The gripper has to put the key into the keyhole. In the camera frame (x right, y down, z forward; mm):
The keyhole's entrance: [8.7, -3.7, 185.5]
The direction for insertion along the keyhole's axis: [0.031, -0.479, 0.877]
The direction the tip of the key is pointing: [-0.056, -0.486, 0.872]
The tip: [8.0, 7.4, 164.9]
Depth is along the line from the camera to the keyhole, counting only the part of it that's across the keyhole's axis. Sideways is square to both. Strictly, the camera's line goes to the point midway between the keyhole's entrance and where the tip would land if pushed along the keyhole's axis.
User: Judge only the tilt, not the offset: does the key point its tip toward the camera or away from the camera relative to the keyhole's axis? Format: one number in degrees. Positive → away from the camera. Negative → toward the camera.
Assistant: -1
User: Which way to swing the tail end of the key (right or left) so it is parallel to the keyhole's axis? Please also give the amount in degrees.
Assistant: Left, 5°
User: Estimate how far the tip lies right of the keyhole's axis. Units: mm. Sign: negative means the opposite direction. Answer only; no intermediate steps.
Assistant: 0
